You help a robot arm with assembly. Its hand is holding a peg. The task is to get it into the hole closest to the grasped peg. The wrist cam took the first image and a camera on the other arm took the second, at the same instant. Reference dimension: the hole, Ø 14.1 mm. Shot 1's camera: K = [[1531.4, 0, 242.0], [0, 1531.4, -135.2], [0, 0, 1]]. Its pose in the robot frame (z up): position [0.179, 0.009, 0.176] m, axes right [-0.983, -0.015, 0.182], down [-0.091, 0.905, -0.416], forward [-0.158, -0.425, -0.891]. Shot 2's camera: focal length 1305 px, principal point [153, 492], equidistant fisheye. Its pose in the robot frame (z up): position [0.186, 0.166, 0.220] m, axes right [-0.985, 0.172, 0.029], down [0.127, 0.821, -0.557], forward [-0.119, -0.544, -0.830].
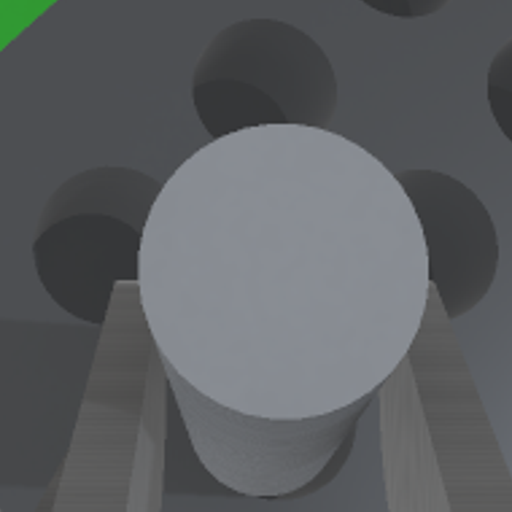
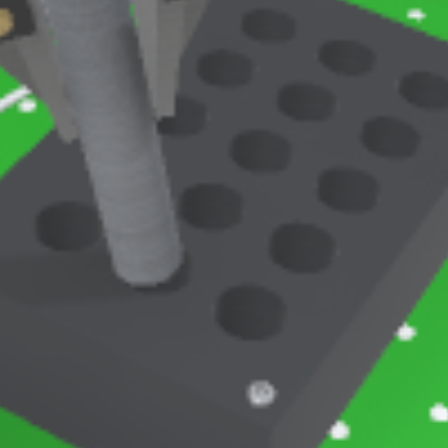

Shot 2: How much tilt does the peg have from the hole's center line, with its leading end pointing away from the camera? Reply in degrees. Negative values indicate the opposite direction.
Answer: +2

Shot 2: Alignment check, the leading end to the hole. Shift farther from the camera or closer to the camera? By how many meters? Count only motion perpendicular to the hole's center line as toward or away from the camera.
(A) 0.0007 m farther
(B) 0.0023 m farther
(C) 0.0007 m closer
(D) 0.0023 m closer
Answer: A

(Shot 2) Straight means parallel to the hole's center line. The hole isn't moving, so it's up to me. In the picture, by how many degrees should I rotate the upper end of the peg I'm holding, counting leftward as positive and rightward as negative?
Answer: -10°

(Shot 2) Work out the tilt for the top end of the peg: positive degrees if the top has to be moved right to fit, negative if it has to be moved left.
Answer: +10°
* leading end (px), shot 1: [264, 413]
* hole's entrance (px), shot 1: [279, 413]
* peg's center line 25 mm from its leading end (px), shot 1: [268, 378]
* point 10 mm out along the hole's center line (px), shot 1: [303, 401]
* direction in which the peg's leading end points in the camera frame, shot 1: [0.00, 0.42, 0.91]
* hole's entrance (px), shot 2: [157, 267]
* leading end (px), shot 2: [148, 259]
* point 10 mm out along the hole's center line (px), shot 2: [158, 230]
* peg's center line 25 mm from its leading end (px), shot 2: [126, 165]
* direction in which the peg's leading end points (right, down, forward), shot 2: [0.15, 0.52, 0.84]
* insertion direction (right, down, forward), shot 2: [-0.03, 0.56, 0.83]
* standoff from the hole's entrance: 0.0030 m
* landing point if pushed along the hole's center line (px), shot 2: [147, 269]
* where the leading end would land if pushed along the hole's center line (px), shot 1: [257, 416]

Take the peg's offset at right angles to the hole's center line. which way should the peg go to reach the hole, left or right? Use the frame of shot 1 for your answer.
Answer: right

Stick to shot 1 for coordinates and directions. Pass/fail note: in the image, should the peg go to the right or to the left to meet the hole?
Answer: To the right
